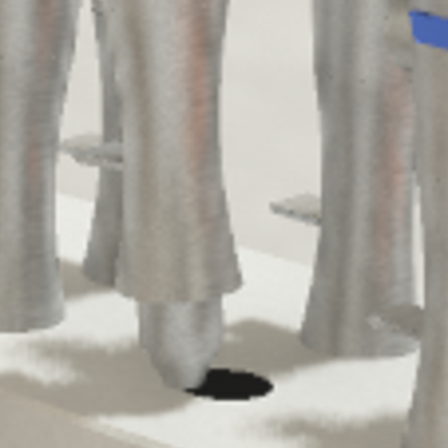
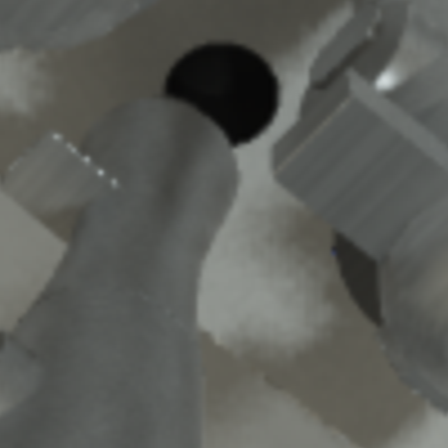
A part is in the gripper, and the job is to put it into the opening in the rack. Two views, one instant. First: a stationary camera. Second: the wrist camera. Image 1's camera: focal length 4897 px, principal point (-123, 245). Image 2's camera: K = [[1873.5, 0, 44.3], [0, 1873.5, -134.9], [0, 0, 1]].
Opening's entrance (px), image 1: (225, 384)
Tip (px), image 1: (183, 384)
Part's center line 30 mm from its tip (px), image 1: (167, 60)
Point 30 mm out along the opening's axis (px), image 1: (240, 65)
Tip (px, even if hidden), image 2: (171, 120)
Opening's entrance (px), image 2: (221, 95)
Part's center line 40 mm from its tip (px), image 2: (92, 418)
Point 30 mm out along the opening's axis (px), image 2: (224, 313)
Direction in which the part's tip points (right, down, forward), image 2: [0.17, -0.28, 0.94]
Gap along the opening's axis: 1 mm
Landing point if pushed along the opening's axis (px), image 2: (171, 117)
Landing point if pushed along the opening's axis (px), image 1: (183, 389)
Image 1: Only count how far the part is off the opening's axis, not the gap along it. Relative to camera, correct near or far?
Far
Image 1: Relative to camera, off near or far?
Near
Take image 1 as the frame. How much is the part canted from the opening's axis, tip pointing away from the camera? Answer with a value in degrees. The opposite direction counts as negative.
-2.1
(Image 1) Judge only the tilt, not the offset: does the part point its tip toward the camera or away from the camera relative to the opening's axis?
Toward
